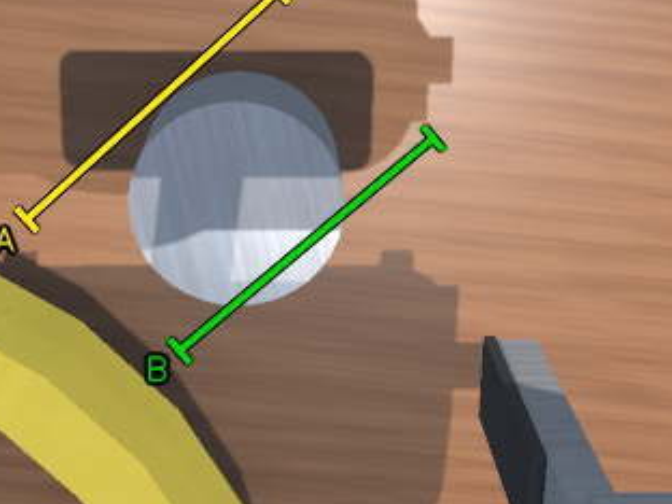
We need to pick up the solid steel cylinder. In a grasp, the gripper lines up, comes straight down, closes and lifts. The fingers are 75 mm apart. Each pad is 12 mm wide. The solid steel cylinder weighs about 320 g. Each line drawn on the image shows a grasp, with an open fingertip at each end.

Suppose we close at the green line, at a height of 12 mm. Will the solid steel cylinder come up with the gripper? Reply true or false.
false
